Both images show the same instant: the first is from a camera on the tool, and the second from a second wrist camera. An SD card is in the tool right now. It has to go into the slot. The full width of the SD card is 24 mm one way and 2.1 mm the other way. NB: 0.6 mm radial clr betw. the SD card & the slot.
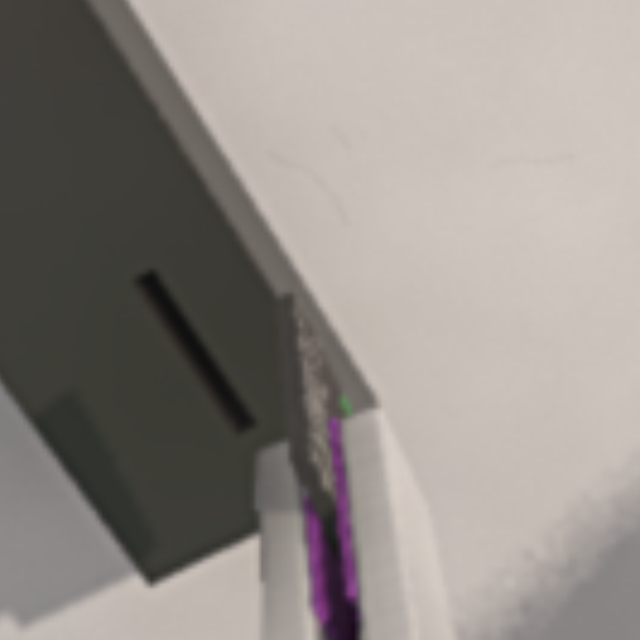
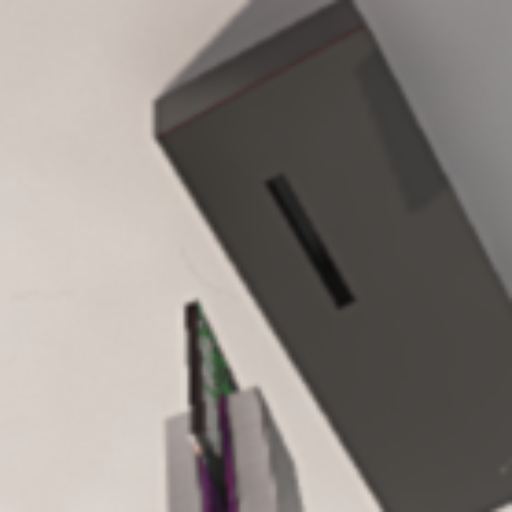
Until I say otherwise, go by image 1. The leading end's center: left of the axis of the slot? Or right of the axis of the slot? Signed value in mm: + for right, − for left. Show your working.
Leading end at (328, 384), slot at (195, 354)
Gap along the axis ≈ 22.9 mm
Pushed straight in, it lands at (317, 287)
Its miss has a component of 124.3 px right
Scale that way ≈ 8.28 px/mm
Offset = 124.3 / 8.28 = 15.0 mm
Final answer: 15.0

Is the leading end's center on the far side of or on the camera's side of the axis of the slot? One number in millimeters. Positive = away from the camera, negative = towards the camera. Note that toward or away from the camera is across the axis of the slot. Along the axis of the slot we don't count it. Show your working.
Image 1: leading end at (328, 384), slot at (195, 354)
Image 2: leading end at (224, 370), slot at (311, 243)
Let g be the gap along the axis, d the offset away from image 1's camera, and s the offset to the right in image 1
s ≈ 15.0 mm
In image 1 it looks 2.9 mm out along the axis: 0.49 g + 0.87 d - 0.07 s = 2.9
In image 2 it looks 13.7 mm out along the axis: 0.44 g - 0.87 d - 0.24 s = 13.7
Solving: g = 22.8 mm, d = -8.3 mm
Final answer: -8.3

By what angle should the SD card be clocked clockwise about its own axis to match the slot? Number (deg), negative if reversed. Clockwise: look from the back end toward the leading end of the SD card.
-6

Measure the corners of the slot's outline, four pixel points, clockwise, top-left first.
(130, 280), (153, 267), (258, 425), (235, 436)

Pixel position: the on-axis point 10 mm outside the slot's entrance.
(194, 396)

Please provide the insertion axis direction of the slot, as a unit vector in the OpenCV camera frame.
[-0.02, -0.39, 0.92]

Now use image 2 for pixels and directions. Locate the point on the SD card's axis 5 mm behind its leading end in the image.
(225, 389)

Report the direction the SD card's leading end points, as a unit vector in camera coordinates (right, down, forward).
[-0.01, -0.40, 0.92]

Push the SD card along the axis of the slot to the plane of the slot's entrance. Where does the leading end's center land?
(214, 295)

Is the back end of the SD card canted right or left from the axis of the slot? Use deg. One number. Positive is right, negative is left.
-1
